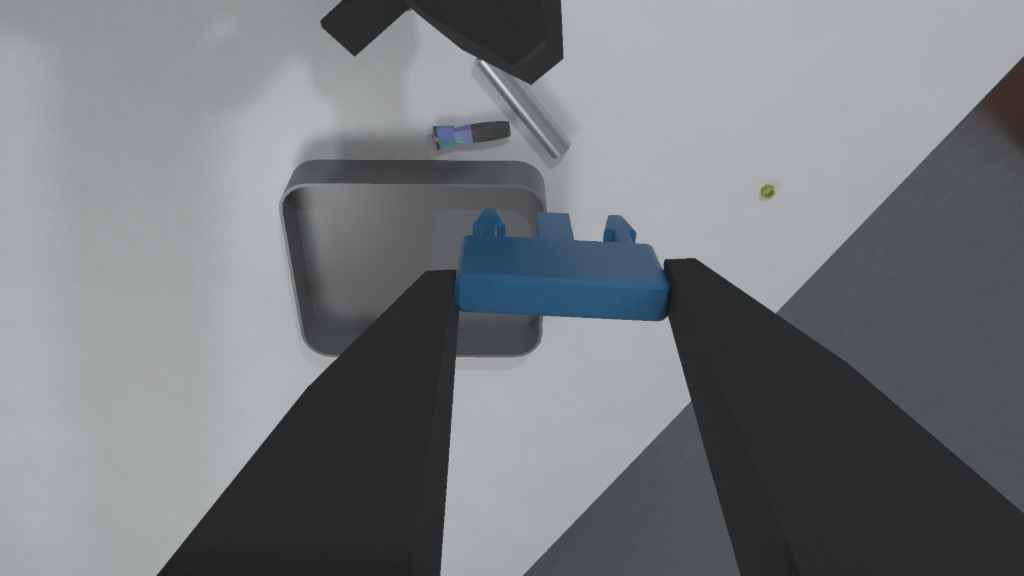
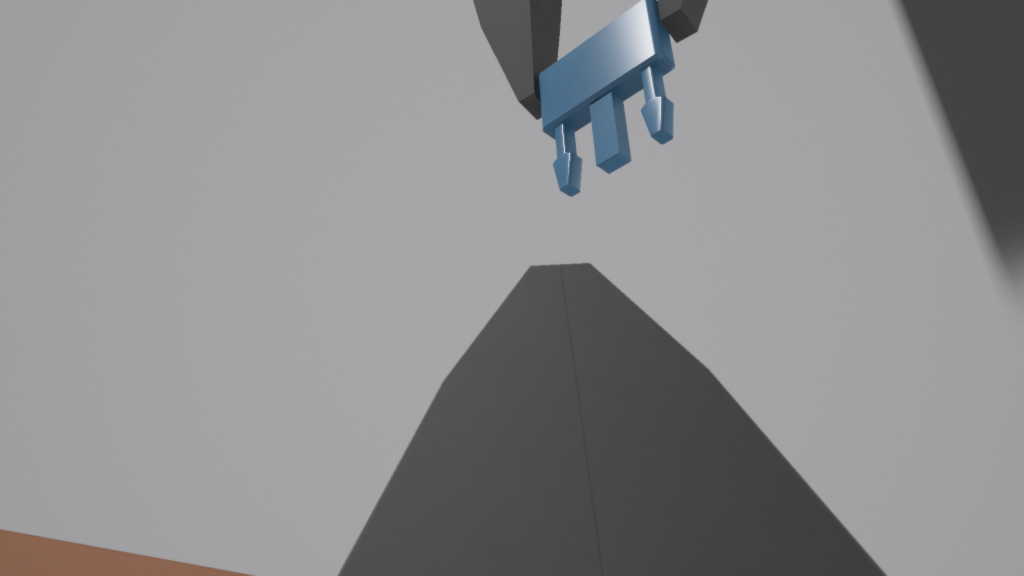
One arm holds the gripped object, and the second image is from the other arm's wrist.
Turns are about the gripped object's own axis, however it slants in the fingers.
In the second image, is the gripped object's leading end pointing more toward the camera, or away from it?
toward
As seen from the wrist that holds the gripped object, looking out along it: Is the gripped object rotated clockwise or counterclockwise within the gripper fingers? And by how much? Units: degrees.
6° clockwise
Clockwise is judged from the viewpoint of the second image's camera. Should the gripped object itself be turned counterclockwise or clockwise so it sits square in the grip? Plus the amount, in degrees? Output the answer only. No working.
6° clockwise
